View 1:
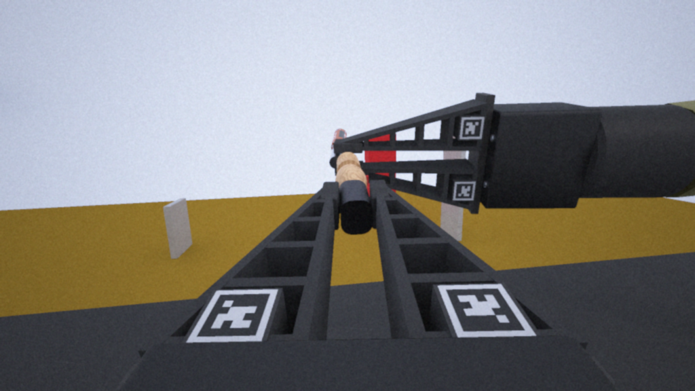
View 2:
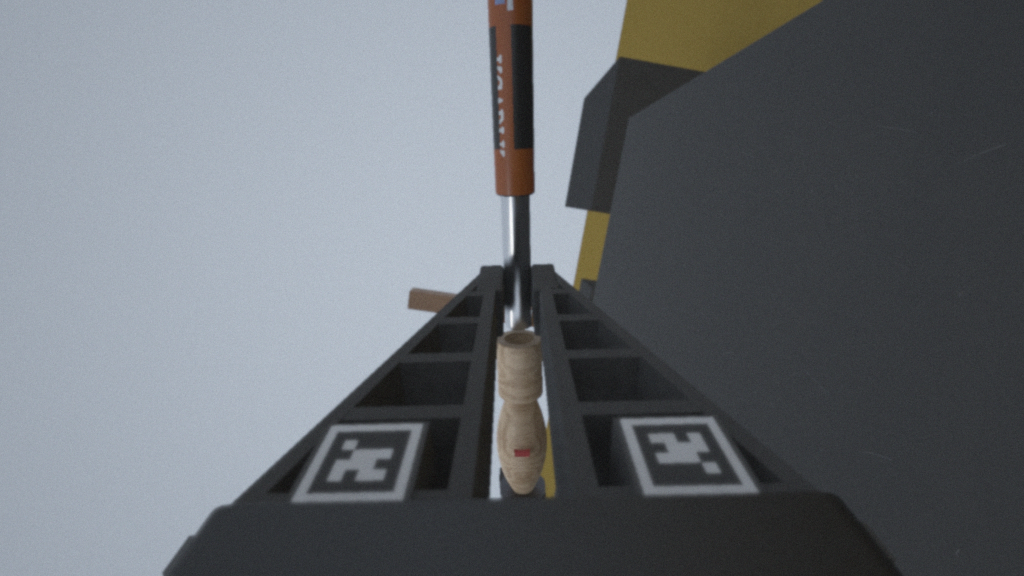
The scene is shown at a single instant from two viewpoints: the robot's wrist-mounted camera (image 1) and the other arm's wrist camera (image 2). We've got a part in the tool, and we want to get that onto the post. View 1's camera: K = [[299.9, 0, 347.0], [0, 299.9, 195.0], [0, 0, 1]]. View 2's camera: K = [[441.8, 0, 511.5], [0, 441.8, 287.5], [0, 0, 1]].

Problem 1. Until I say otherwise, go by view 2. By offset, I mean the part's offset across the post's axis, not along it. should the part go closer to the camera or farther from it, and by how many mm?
farther from the camera, 9.0 mm

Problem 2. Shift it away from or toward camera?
Away

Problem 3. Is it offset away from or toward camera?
Toward

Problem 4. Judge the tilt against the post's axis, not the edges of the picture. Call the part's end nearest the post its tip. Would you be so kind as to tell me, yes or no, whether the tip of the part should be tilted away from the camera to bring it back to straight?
No

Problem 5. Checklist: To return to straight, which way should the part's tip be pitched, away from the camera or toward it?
The tip should be pitched 3° toward the camera.

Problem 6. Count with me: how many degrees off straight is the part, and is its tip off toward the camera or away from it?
3 degrees, away from the camera.
